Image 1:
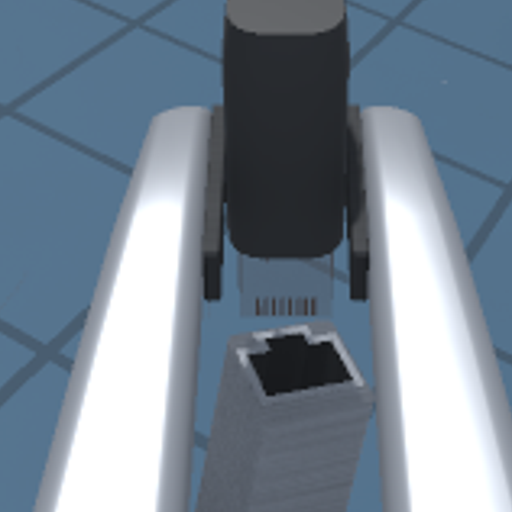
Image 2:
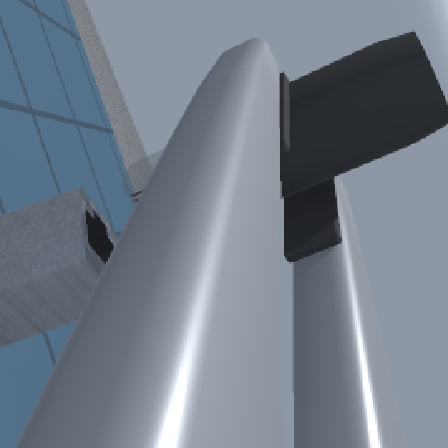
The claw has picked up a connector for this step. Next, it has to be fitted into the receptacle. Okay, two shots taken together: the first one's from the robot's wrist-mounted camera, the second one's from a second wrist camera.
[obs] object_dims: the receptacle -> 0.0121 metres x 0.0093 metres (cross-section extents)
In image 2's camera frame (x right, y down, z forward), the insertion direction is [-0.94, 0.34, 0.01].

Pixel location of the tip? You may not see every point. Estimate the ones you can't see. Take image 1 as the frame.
(285, 296)

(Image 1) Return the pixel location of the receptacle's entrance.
(300, 367)

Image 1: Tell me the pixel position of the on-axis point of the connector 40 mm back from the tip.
(285, 62)

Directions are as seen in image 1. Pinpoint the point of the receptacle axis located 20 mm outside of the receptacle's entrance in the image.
(327, 243)

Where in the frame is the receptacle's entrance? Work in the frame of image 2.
(102, 245)

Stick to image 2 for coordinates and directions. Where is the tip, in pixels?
(144, 202)

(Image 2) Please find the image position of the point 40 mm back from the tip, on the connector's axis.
(372, 102)

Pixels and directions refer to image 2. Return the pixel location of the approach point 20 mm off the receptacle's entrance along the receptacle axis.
(219, 204)

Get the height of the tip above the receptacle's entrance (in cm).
0.84 cm

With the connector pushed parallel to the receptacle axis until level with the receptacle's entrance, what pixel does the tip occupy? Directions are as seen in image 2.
(95, 219)

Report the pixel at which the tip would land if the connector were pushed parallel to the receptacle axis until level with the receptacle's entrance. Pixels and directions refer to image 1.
(275, 347)

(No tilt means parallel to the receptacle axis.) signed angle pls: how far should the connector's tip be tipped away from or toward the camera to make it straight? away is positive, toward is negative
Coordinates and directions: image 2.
-14°

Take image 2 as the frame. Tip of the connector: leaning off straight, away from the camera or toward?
Away

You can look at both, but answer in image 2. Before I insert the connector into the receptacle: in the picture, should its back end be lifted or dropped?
Dropped

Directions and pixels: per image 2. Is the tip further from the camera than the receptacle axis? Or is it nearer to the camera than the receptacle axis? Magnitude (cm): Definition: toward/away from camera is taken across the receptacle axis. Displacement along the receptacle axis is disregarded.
further, 0.12 cm

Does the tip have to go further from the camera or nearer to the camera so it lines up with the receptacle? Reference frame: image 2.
nearer

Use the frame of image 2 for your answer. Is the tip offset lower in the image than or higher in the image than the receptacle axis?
higher

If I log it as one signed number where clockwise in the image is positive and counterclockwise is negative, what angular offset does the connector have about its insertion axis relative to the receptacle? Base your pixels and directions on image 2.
22°

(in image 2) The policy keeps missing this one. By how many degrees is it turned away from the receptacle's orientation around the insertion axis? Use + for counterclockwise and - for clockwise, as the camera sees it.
-22°

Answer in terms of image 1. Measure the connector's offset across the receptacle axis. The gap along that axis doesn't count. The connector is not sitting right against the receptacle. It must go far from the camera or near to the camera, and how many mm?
Near to the camera, by 2.5 mm.
